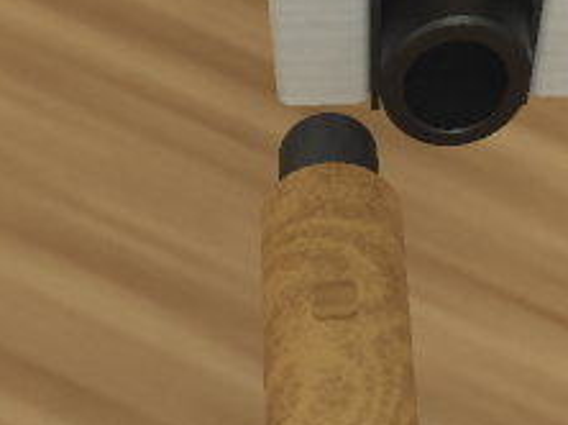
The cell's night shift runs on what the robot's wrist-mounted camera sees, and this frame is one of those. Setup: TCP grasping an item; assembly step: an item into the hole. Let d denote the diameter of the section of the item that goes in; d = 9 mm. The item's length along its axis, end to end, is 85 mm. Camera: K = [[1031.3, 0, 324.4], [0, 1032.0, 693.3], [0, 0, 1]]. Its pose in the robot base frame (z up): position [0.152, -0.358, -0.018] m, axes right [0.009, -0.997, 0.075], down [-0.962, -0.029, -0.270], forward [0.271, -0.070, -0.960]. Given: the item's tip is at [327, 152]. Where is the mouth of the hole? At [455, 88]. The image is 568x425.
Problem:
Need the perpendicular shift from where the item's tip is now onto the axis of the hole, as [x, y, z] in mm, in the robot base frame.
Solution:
[0.1, -11.5, 2.0]

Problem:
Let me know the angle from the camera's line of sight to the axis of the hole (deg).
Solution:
42.4

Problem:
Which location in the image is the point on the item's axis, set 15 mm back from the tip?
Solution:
[334, 287]

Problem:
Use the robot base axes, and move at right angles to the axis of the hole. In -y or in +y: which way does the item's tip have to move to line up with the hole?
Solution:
-y

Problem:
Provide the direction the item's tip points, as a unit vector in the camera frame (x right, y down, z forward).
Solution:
[-0.04, -0.94, 0.33]

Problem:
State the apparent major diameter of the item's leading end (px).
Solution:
94

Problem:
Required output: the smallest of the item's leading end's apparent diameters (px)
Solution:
77

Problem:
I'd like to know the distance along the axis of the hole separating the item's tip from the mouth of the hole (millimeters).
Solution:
6.3

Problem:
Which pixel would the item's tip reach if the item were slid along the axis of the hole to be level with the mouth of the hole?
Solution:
[328, 99]

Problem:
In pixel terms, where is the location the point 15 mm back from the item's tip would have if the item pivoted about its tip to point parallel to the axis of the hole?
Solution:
[326, 290]

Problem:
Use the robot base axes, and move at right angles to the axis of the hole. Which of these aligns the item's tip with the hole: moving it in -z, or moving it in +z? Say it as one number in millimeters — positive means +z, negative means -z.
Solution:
2.0

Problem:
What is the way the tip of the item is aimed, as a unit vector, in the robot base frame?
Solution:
[1.00, 0.04, -0.06]

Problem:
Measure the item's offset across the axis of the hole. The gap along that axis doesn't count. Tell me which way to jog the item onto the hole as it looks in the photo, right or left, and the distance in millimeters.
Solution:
Right, 11.7 millimeters

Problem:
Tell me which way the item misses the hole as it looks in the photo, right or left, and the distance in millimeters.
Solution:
Left, 11.7 millimeters

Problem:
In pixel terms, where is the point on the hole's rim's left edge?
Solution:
[403, 92]

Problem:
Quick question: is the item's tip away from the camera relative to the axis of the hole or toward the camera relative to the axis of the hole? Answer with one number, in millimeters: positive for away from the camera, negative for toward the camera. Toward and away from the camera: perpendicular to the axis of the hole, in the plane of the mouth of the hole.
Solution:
0.3

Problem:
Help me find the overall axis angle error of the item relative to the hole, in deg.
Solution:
3.0
